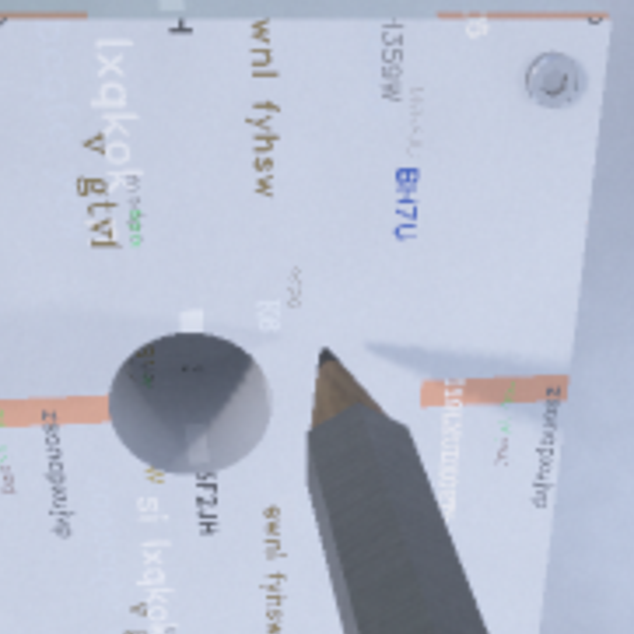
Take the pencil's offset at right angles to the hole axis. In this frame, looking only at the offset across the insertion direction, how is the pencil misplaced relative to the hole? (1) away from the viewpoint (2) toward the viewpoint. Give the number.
2

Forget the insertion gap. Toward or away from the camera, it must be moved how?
Away from the camera

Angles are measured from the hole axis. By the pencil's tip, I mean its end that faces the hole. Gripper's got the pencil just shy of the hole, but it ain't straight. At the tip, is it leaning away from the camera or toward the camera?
Away

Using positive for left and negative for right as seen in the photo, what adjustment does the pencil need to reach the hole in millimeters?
+15 mm
